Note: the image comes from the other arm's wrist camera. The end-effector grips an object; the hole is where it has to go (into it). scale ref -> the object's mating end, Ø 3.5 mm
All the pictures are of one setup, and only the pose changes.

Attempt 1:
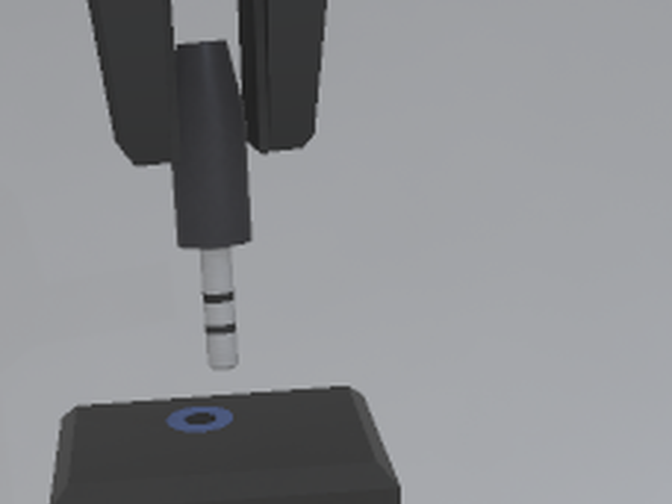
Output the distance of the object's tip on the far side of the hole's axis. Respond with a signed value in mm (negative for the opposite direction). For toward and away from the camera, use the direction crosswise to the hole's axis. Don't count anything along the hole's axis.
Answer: -2.2
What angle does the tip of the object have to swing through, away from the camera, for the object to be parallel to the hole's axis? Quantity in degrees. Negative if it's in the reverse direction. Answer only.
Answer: 7
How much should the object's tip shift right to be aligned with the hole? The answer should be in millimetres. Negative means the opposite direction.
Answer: -3.1

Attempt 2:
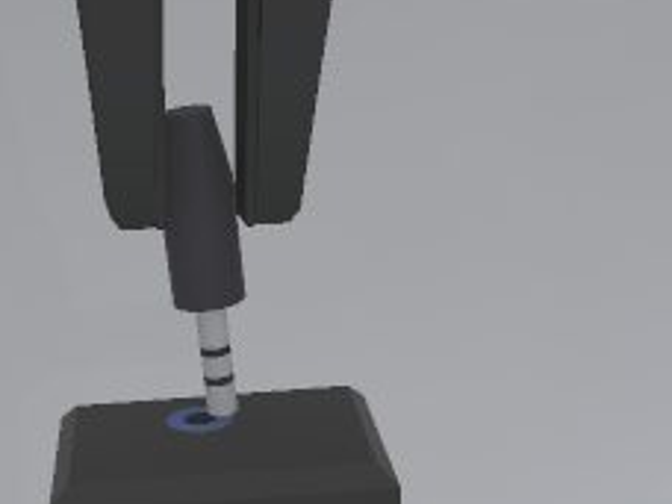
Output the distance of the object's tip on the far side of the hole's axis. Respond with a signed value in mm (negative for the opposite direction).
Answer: 0.5
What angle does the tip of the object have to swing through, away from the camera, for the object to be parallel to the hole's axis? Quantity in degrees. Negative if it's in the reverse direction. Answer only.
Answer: -1
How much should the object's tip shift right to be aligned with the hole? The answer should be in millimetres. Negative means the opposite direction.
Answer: -2.8

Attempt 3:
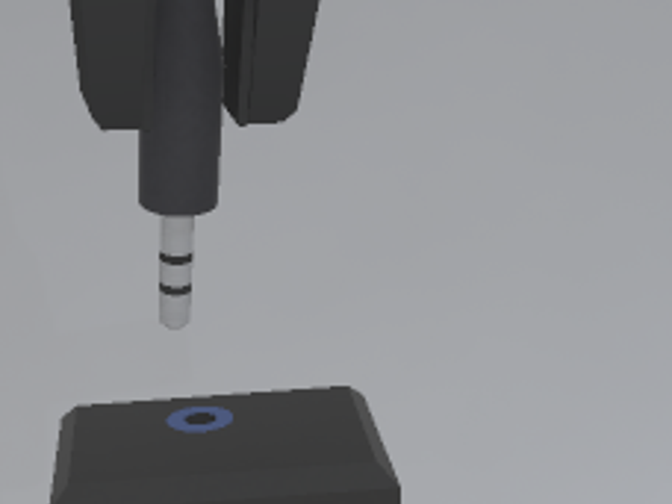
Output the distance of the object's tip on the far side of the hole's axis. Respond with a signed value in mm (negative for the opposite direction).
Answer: -5.6
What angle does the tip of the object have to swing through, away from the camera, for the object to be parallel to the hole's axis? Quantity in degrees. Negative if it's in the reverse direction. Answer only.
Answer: -9
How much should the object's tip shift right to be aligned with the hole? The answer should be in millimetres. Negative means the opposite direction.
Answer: 2.2

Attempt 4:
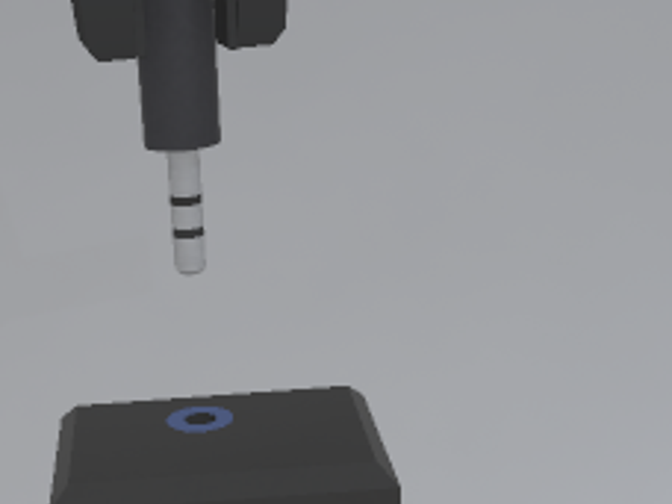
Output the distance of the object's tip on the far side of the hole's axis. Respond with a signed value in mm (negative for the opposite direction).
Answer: 0.0
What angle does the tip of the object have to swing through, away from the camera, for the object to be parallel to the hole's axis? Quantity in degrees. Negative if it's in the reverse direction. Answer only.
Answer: 0
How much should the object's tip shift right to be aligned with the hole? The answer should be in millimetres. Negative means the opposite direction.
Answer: 0.0

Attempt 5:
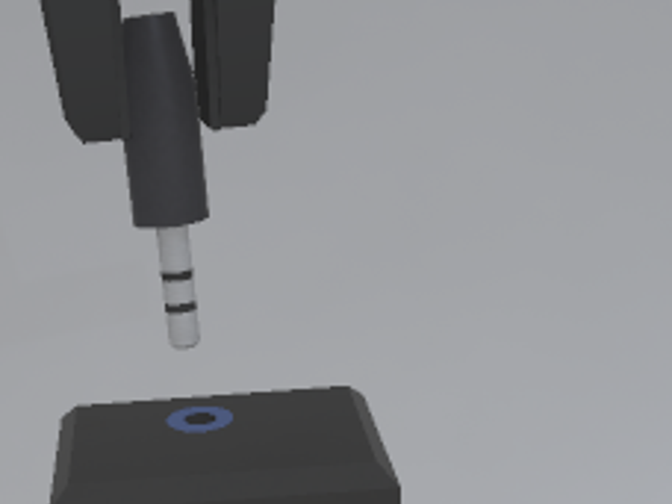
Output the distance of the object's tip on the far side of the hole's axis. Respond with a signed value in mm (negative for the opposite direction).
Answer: -3.0
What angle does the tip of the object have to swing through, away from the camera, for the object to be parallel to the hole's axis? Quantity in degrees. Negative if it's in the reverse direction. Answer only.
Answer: 4
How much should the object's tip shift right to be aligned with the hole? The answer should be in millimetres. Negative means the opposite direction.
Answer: 1.2

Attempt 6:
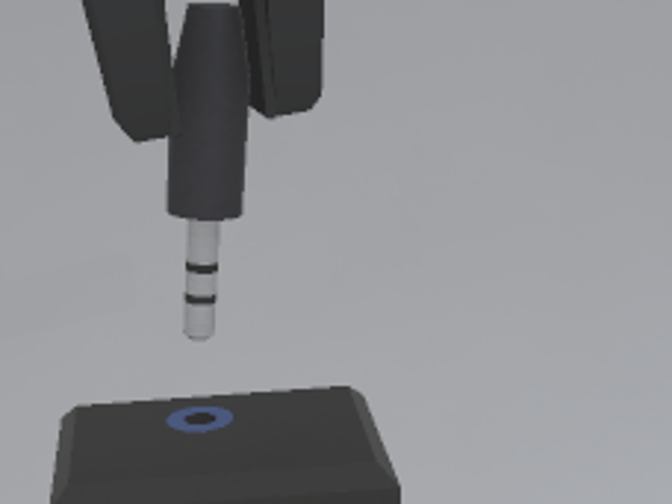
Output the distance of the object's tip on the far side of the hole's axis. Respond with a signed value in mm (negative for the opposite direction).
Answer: -2.1
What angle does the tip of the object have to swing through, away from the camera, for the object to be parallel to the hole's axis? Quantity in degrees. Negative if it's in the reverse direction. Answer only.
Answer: 1
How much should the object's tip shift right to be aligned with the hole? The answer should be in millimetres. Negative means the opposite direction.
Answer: -0.4

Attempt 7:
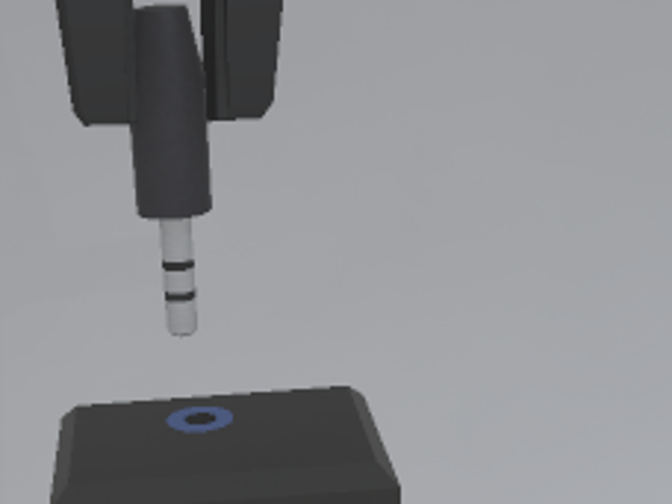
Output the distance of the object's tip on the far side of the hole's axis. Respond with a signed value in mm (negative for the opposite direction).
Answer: 0.3
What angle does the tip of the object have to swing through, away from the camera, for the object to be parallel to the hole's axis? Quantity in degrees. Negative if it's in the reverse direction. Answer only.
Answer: 0
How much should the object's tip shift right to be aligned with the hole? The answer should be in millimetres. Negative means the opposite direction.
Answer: 1.3

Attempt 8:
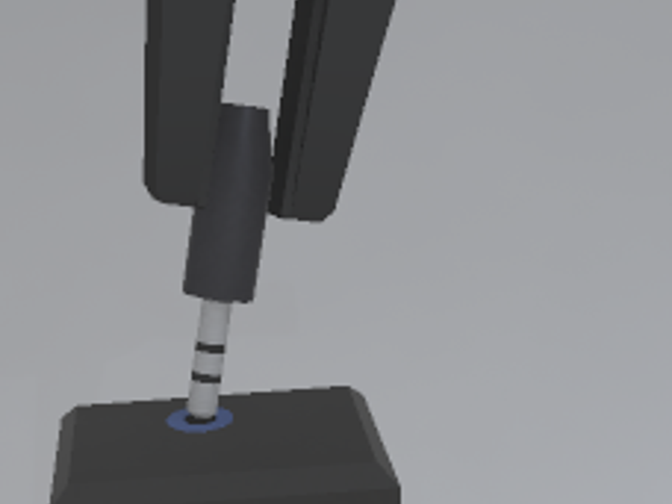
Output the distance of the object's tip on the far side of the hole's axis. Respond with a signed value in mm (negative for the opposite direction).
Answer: -0.1
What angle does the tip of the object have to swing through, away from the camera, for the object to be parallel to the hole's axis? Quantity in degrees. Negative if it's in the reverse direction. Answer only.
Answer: 9
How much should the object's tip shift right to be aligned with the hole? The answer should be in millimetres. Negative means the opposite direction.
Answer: -0.1
